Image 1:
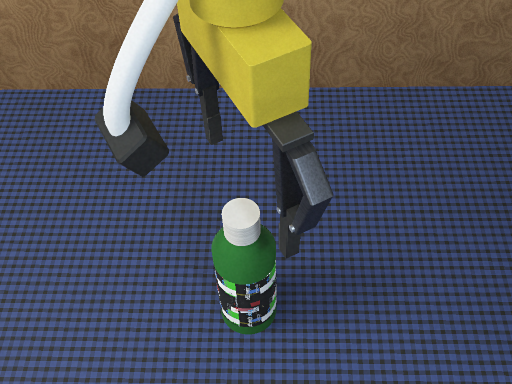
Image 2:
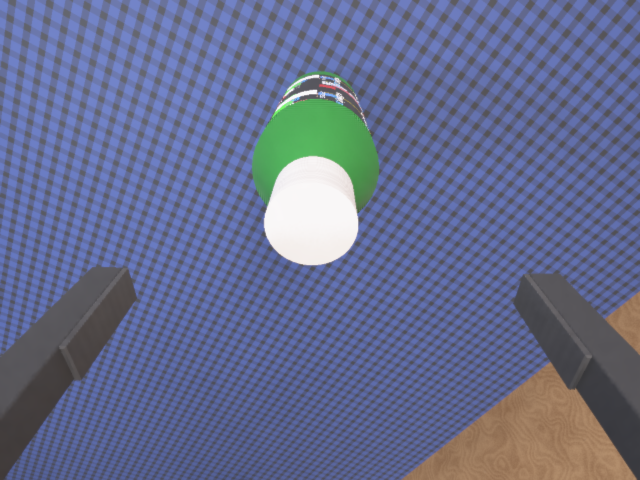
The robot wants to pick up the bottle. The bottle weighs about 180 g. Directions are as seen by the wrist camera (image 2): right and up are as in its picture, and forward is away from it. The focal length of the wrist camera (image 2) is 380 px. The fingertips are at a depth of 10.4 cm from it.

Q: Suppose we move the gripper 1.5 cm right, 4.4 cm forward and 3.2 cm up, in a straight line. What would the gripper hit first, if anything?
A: Nothing
